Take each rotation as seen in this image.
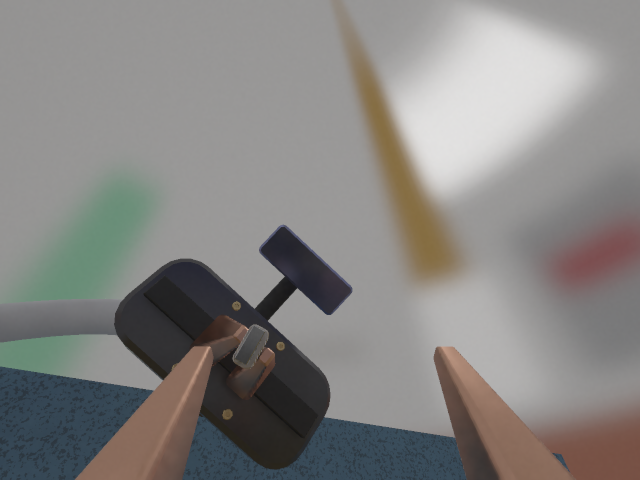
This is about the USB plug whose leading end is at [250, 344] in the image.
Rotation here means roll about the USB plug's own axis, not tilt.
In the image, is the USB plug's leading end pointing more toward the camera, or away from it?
toward
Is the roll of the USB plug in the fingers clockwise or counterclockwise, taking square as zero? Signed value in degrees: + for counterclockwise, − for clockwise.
+12
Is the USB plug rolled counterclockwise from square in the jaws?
yes
